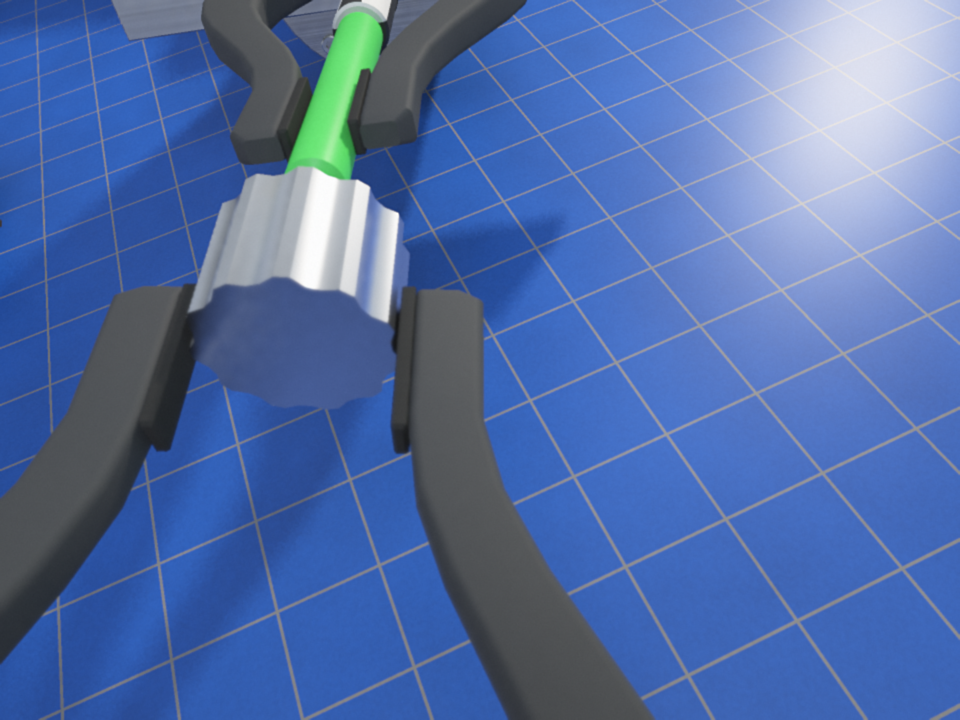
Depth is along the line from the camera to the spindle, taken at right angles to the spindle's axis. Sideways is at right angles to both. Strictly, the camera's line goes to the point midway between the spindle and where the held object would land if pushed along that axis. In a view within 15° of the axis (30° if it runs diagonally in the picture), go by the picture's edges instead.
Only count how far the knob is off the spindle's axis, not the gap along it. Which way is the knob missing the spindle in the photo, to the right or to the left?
It's missing it to the right.

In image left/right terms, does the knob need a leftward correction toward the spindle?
Yes

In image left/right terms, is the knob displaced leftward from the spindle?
No

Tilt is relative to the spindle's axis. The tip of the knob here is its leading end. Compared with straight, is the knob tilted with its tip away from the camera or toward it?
It's tilted with its tip toward the camera.

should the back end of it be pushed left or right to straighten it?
left

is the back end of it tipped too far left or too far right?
right

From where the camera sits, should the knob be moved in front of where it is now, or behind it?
behind

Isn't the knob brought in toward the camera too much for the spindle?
Yes

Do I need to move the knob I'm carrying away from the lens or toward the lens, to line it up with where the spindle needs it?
I need to move it away from the lens.
